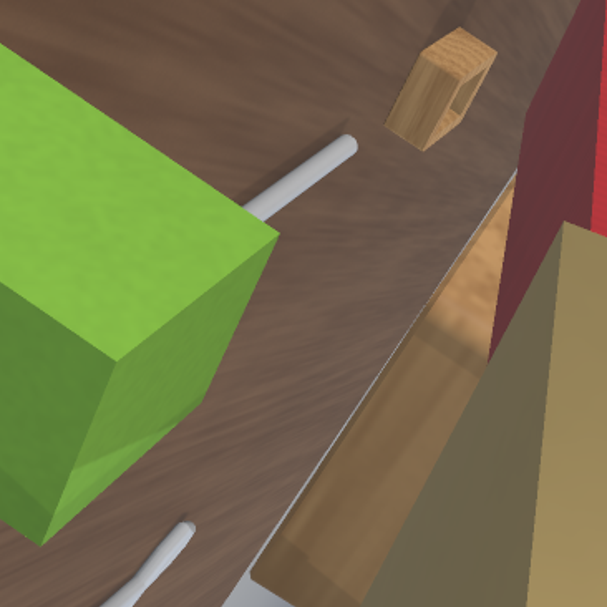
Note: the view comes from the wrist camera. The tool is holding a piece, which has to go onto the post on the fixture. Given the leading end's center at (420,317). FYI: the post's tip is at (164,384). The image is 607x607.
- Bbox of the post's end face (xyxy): [40, 233, 280, 546]
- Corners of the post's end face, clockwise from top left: (116,361), (280,233), (201,402), (40,546)
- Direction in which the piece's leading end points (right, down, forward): [-0.83, -0.56, -0.08]
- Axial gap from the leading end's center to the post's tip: 7.0 mm
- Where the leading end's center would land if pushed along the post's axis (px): (318,248)
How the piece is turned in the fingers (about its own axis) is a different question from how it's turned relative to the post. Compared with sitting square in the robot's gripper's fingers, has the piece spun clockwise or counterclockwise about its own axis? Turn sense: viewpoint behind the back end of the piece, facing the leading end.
Counterclockwise
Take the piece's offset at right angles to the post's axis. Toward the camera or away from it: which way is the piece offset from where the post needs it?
Away
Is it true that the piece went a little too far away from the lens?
Yes
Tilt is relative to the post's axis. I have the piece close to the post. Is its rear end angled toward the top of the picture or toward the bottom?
Top
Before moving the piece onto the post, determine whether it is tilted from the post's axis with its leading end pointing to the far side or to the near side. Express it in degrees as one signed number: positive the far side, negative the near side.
-7
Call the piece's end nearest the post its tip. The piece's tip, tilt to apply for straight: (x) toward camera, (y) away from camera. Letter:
y
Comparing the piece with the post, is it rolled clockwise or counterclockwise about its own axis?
Counterclockwise
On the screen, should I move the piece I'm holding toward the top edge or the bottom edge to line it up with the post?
bottom
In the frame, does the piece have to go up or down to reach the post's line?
It has to go down in the frame.
